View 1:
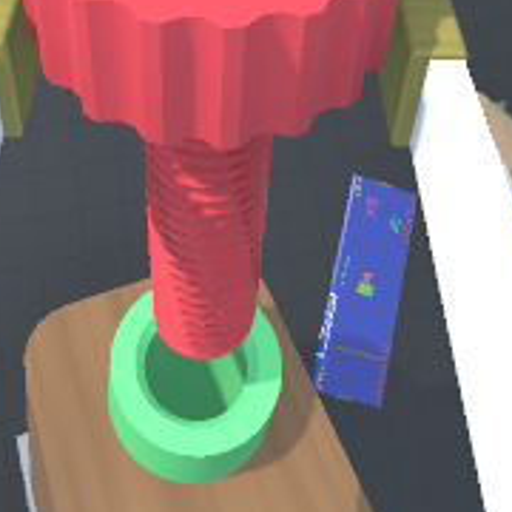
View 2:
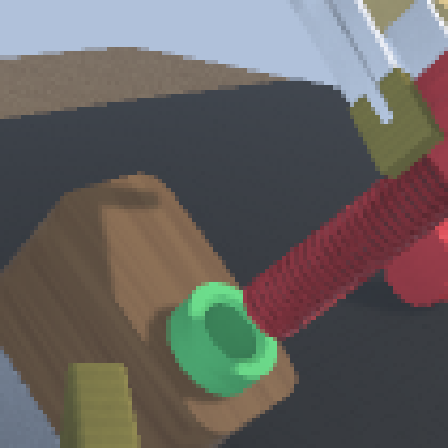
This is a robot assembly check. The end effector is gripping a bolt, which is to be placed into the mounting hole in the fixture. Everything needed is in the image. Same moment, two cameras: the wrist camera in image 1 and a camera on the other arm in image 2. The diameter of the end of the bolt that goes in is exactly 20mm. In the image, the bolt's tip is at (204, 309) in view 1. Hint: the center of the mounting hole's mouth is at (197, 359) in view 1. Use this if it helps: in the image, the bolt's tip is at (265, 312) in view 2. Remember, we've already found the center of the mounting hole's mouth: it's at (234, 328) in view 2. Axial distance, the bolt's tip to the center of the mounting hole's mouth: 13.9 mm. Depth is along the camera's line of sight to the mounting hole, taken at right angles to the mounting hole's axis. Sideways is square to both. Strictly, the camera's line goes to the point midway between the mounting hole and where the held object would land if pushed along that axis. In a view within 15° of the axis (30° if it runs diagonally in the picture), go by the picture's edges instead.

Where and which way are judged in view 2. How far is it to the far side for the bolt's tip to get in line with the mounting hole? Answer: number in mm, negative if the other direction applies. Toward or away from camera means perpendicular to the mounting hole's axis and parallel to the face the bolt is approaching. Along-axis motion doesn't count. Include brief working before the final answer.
View 2: tip at (265, 312), mounting hole at (234, 328)
View 1: tip at (204, 309), mounting hole at (197, 359)
Let g be the gap along the axis, d the offset away from view 2's camera, and s the offset downward in view 2
s ≈ 2.3 mm
In view 2 it looks 10.2 mm out along the axis: 0.79 g + 0.61 d = 10.2
In view 1 it looks 8.4 mm out along the axis: 0.44 g - 0.59 d + 0.68 s = 8.4
Solving: g = 13.9 mm, d = -1.2 mm
Final answer: +1.2
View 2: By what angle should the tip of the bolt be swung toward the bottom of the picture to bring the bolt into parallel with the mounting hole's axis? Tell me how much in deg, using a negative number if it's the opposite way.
+3
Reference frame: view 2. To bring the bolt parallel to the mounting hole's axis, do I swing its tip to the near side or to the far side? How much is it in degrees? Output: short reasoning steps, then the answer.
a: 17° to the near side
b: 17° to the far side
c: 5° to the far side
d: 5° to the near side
If it were straight, the bolt would be seen about 54° from end-on
It's seen about 59° from end-on
Its rear end leans 59 - 54 = 5° to the far side, so its tip points to the near side
Final answer: c
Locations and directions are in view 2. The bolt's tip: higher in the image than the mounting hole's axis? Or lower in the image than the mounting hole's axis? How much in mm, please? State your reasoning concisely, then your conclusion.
Tip at (265, 312), mounting hole at (234, 328)
Gap along the axis ≈ 13.9 mm
Pushed straight in, it lands at (237, 336)
Its miss has a component of 7.3 px toward the bottom of the picture
Scale that way ≈ 3.26 px/mm
Offset = 7.3 / 3.26 = 2.2 mm
Final answer: 2.2 mm lower
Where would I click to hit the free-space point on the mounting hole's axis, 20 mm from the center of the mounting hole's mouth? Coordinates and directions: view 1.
(207, 305)
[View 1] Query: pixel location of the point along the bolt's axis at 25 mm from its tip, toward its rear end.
(206, 232)
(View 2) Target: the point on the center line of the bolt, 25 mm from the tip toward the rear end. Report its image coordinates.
(325, 267)
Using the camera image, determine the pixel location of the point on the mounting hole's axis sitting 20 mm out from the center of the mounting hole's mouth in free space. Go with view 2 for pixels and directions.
(275, 294)
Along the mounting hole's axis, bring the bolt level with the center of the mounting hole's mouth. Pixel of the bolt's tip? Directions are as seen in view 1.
(197, 346)
